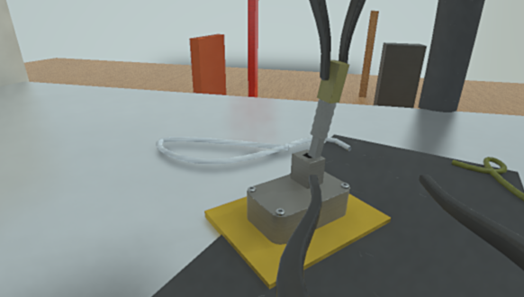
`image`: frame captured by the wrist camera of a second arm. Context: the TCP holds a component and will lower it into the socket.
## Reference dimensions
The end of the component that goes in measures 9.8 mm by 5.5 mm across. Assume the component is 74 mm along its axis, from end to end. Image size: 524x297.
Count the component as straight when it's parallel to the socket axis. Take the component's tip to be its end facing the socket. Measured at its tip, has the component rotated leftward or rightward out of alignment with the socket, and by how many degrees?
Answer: Leftward, 9°
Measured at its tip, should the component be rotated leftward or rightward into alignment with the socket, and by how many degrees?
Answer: Rightward, 9°
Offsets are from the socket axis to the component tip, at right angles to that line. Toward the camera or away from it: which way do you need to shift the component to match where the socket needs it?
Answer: Away
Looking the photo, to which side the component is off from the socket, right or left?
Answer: Right
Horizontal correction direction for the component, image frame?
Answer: left
